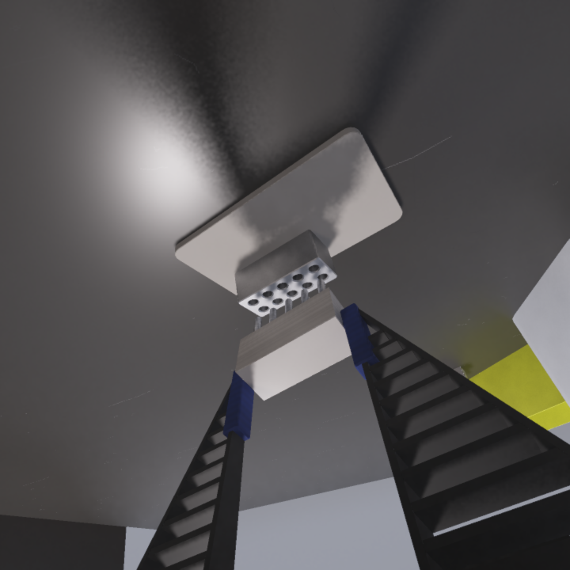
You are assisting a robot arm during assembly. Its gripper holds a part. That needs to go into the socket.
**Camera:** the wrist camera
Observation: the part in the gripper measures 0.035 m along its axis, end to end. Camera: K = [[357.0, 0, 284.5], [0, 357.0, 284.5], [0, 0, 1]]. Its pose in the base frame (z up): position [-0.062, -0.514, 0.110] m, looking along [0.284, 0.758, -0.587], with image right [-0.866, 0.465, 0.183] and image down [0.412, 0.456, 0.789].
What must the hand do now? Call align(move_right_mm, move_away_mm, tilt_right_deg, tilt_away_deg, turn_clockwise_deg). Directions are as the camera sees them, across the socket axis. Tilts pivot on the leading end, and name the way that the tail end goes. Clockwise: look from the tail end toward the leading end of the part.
align(-0.9, -1.7, 5, 26, -1)
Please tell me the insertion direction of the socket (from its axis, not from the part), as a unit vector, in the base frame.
[0.00, 0.00, -1.00]
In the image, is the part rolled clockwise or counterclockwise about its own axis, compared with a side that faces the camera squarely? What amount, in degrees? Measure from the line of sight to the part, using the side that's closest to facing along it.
counterclockwise, 31°
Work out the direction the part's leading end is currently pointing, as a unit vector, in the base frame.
[0.06, 0.45, -0.89]
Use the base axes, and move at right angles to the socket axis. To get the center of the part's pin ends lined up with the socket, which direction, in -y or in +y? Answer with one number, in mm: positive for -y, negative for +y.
1.9
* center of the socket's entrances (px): (287, 290)
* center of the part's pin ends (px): (294, 308)
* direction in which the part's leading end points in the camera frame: [-0.01, -0.47, 0.88]
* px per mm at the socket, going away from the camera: 1.3
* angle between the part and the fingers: 0°
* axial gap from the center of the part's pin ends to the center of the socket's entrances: 8.7 mm
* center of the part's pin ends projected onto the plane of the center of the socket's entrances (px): (290, 291)
